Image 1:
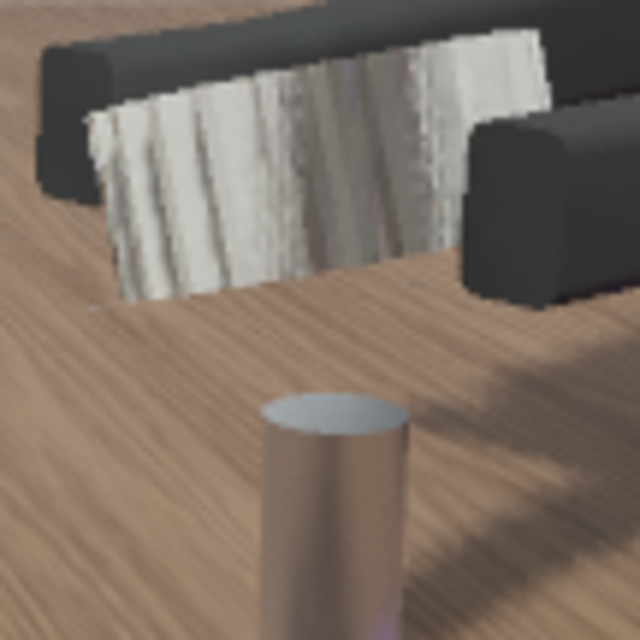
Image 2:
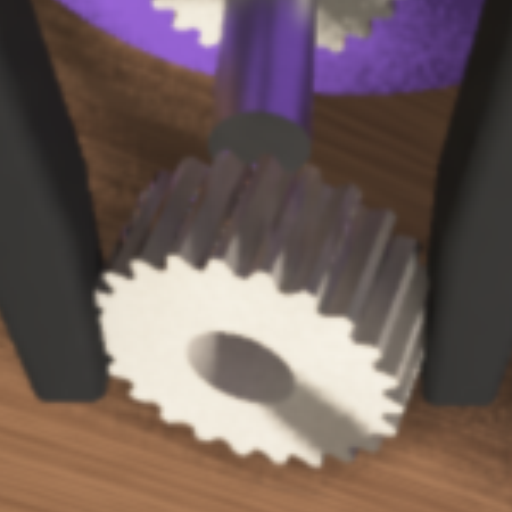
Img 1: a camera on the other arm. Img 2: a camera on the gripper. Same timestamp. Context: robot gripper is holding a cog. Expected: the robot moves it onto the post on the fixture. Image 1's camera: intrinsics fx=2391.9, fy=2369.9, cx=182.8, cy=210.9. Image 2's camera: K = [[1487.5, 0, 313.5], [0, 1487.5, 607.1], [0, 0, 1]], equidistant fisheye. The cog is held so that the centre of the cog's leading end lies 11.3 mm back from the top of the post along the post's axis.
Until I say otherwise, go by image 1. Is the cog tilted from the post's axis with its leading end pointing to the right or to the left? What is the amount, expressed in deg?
12 degrees right

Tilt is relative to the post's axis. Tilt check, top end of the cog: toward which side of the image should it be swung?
Right

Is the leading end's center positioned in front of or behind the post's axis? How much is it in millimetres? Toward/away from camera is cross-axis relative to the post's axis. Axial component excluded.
4.2 mm in front

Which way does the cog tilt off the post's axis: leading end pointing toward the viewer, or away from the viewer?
toward

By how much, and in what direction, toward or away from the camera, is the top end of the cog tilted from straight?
10° away from the camera
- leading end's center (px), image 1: [345, 259]
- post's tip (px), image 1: [335, 413]
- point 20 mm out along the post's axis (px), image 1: [345, 111]
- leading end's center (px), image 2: [285, 264]
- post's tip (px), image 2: [259, 146]
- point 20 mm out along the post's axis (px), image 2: [246, 322]
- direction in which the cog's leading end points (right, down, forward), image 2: [0.31, -0.86, 0.41]
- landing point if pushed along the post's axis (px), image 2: [290, 170]
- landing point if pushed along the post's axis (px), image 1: [339, 432]

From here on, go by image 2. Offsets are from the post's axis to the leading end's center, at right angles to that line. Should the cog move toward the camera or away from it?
toward

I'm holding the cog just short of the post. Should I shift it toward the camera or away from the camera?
I should shift it toward the camera.
